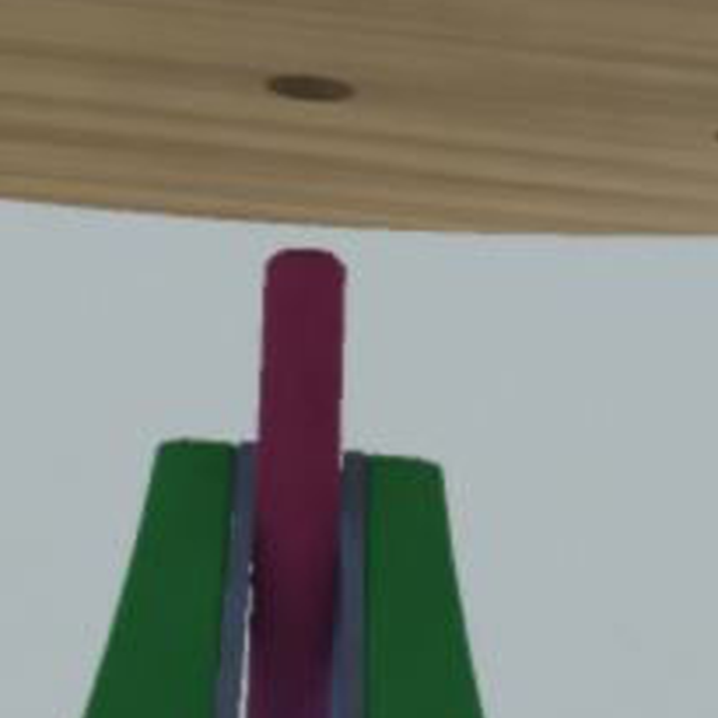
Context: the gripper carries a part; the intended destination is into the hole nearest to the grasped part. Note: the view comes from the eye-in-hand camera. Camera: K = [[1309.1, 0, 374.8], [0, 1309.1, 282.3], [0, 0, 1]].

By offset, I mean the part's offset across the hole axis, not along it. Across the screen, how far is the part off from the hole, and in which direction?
0.7 mm to the right
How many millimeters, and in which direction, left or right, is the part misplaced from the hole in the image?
0.7 mm, right
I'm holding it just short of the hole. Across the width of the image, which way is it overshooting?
To the right.
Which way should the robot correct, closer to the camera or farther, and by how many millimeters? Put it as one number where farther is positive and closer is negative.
-7.6 mm
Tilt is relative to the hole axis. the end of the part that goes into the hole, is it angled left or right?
left
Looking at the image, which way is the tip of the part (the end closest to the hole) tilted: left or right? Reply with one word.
left
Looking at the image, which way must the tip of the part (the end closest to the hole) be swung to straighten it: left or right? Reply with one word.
right
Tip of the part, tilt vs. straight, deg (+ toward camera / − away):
-4°
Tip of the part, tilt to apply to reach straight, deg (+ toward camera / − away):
4°
